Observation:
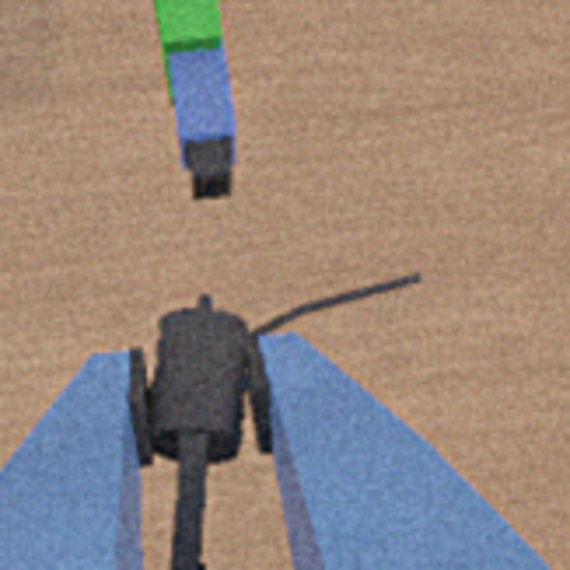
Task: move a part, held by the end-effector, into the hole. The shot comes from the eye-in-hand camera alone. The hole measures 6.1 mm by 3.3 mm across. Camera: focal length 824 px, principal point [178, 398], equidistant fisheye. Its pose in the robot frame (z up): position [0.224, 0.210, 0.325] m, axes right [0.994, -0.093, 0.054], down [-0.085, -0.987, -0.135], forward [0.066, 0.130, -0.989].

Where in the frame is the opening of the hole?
[212, 188]

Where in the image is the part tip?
[205, 302]

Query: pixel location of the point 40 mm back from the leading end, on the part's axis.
[189, 526]

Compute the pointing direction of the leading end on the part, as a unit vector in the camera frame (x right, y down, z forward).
[0.08, -0.89, 0.44]

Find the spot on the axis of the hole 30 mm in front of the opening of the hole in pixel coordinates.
[231, 346]

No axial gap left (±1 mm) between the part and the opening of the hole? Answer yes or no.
no

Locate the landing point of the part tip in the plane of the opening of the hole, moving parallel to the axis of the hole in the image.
[192, 187]

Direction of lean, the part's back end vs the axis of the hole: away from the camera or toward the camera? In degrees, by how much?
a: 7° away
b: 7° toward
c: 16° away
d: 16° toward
d

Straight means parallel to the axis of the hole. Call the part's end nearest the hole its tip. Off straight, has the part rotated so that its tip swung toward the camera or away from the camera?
Away from the camera

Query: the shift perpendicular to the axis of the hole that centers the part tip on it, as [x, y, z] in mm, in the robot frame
[3.8, -0.1, -0.9]

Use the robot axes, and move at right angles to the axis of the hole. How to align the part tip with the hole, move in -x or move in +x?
+x

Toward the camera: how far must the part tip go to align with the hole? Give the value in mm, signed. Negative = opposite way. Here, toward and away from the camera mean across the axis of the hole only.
-1

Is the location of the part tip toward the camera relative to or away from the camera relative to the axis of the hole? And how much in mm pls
toward, 1 mm

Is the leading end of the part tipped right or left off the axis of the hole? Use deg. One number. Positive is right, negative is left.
+8

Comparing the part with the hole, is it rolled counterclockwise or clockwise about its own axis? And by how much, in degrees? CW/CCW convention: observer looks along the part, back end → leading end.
Hard to tell from this view: probably between 10° clockwise and 43° counterclockwise. A closer look or another angle would help.

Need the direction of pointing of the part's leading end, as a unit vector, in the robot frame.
[0.18, 0.93, -0.31]

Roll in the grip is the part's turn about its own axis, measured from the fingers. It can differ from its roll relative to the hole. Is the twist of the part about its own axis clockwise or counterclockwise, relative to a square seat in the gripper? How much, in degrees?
Can't tell exactly from this view: probably between 27° clockwise and 25° counterclockwise. I'd look again from closer, or from another side.

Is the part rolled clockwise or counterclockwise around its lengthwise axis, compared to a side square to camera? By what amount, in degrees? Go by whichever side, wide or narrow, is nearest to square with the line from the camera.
Can't tell exactly from this view: somewhere between 32° clockwise and 21° counterclockwise. A closer look or another angle would help.
